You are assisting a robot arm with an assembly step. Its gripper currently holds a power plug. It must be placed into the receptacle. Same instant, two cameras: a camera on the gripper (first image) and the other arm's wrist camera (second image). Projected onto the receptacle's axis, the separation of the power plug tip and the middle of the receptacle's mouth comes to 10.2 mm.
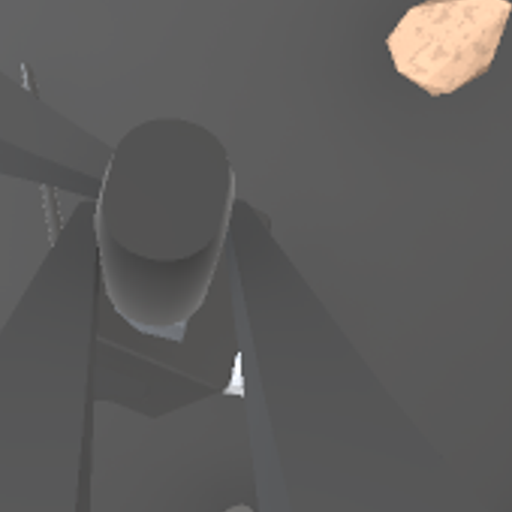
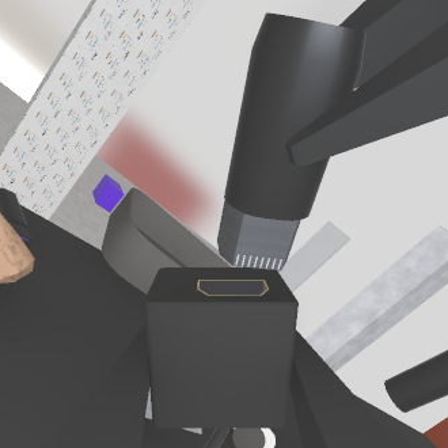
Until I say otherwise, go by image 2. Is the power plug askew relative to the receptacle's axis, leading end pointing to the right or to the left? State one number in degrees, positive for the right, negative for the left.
-10
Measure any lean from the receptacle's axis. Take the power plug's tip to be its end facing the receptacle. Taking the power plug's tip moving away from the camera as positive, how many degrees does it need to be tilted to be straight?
-15°
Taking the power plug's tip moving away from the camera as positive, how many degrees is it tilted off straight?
15°
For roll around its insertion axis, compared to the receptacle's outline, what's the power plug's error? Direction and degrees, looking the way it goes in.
Counterclockwise 5°
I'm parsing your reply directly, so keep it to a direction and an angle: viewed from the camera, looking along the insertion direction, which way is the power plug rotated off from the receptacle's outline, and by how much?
counterclockwise 5°
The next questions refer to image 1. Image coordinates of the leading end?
[158, 283]
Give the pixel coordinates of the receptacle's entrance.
[151, 274]
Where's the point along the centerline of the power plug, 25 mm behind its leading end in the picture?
[161, 249]
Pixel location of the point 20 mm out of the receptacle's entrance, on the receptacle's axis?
[183, 244]
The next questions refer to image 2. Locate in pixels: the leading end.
[252, 256]
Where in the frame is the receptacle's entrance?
[232, 287]
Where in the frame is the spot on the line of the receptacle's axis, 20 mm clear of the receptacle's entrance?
[234, 223]
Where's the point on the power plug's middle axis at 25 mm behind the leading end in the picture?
[275, 173]
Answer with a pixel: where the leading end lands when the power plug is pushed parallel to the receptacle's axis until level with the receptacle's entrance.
[251, 287]
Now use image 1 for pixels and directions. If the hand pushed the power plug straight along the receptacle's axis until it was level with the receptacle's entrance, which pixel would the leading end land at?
[142, 296]
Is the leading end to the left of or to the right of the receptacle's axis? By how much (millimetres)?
2.0 mm left
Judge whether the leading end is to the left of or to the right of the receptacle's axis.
left
